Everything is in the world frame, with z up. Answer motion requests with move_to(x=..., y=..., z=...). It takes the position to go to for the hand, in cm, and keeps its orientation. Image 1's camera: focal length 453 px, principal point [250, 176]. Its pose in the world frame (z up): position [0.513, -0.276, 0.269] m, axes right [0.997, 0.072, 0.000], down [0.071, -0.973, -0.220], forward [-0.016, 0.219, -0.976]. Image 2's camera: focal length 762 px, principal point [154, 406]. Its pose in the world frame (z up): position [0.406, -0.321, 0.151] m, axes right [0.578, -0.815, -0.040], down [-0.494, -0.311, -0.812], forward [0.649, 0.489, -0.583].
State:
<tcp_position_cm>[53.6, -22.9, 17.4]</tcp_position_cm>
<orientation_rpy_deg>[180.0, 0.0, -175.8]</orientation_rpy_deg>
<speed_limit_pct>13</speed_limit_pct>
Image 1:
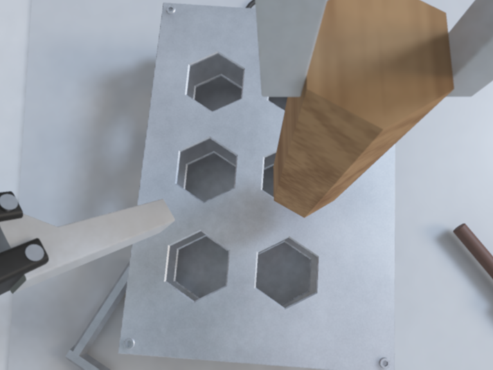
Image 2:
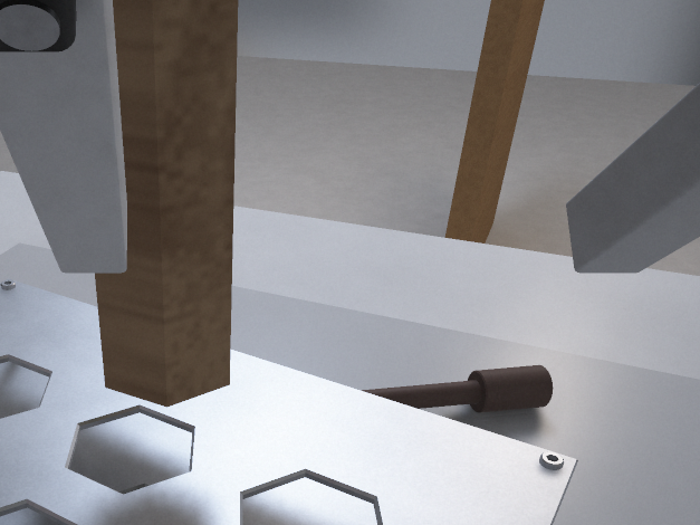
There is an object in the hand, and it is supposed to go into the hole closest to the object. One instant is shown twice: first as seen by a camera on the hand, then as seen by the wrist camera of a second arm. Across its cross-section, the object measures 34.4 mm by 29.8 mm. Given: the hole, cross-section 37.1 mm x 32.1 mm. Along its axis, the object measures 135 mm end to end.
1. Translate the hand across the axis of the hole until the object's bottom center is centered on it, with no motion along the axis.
move_to(x=53.2, y=-21.9, z=17.4)
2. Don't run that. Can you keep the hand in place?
move_to(x=53.6, y=-22.9, z=17.4)
